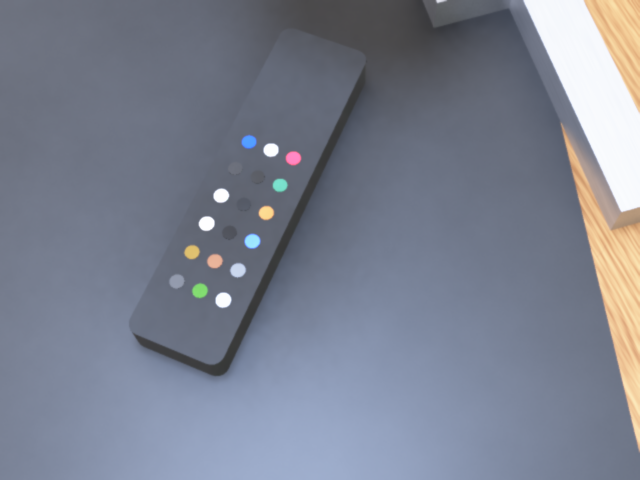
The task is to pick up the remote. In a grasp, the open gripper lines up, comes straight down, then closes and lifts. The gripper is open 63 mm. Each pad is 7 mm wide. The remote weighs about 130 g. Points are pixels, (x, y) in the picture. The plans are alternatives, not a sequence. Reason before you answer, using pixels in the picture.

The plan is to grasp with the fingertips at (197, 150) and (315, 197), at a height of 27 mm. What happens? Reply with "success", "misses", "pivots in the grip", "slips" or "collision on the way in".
Way in: clear.
Between the pads: nothing. They close 7 mm short of it.
Answer: misses

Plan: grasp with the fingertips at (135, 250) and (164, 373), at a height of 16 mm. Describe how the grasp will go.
Way in: clear.
The fingers overlap it by 3 mm from their tips.
They meet a corner or a slope.
That's too steep for friction to hold.
Answer: It slips out as the fingers close.

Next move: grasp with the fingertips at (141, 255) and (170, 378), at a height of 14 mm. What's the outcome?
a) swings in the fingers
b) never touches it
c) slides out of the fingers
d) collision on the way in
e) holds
Way in: clear.
The fingers overlap it by 5 mm from their tips.
They meet a corner or a slope.
That's too steep for friction to hold.
Answer: c

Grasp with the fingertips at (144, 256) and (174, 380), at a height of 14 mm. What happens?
Way in: clear.
The fingers overlap it by 5 mm from their tips.
They meet a corner or a slope.
That's too steep for friction to hold.
Answer: It slips out as the fingers close.

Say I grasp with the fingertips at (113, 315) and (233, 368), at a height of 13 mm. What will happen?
Way in: clear.
The fingers overlap it by 6 mm from their tips.
Width at the pads: 47 mm
Once gripped, the pads press on it head-on.
Weight: about 130 g
Center of mass: (255, 192), 86 mm horizontally from the middle of where it's gripped
The pads can hold that.
Answer: It's held firmly, and lifts cleanly.

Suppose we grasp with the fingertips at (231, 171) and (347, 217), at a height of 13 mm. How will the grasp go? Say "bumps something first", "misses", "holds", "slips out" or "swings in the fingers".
Way in: a finger hits the remote at (213, 167).
Answer: bumps something first
